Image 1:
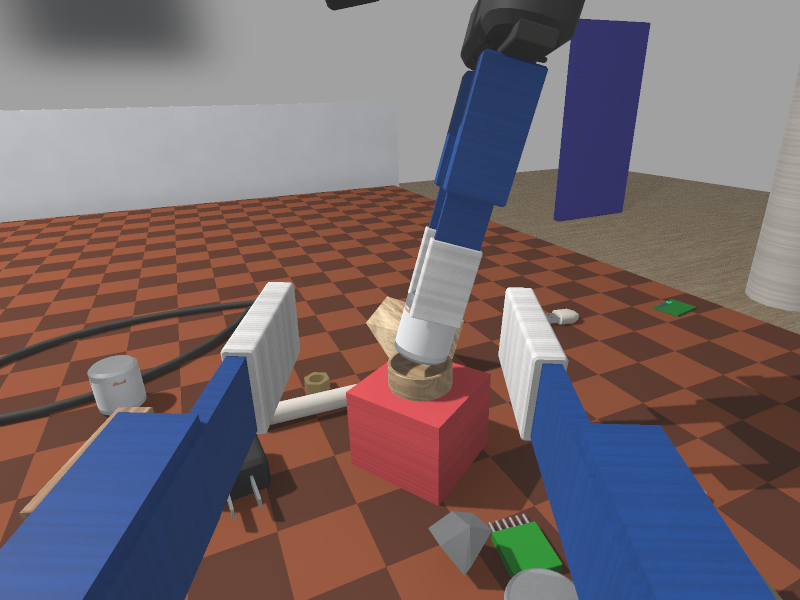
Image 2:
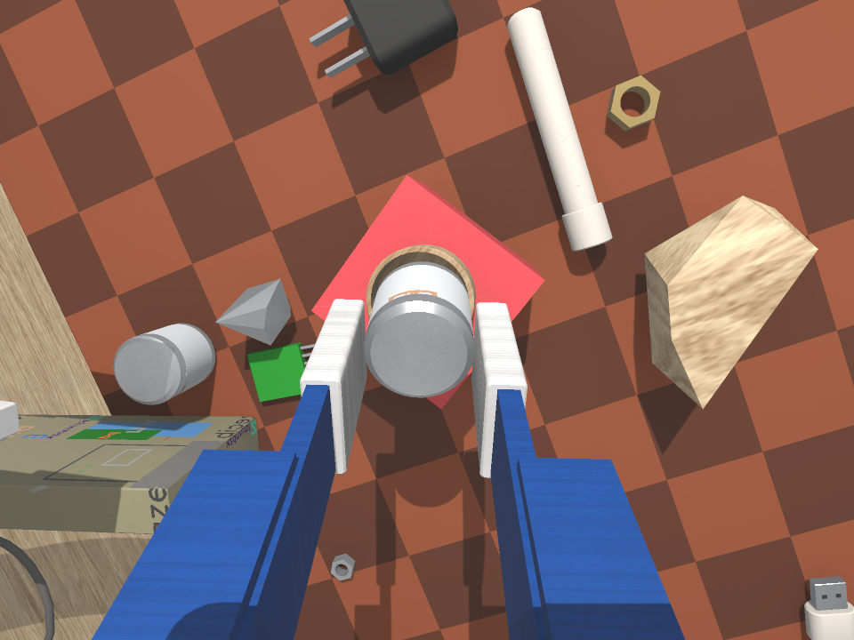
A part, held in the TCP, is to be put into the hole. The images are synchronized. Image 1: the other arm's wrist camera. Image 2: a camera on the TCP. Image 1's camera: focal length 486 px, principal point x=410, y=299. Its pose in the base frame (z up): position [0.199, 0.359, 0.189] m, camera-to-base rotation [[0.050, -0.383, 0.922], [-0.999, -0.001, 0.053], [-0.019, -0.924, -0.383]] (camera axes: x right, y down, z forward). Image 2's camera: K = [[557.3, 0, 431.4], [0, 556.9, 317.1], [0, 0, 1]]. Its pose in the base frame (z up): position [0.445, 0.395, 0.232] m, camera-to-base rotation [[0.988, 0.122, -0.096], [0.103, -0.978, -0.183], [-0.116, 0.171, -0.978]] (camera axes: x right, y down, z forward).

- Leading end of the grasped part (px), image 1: x=419, y=354
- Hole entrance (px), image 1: x=419, y=362
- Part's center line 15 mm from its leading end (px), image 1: x=427, y=328
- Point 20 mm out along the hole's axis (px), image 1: x=419, y=327
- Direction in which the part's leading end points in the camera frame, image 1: [-0.25, 0.93, 0.27]
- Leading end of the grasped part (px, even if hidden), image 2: x=422, y=303
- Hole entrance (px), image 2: x=419, y=301
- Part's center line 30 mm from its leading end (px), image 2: x=419, y=351
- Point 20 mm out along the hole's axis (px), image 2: x=409, y=311
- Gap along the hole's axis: 3.8 mm
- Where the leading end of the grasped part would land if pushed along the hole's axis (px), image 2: x=424, y=301
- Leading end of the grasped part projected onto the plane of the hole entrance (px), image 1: x=419, y=360

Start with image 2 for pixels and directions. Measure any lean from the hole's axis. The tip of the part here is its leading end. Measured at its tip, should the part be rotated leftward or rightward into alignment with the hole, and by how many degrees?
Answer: Rightward, 6°

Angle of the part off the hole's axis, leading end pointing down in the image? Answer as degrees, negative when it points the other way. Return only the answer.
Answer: -16

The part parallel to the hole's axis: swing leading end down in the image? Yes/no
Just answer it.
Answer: Yes

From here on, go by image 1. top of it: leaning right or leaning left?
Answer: right

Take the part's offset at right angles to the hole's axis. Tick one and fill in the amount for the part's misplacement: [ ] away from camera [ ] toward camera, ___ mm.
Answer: Away from camera, 1.6 mm

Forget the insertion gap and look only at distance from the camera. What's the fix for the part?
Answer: Move it toward the camera.
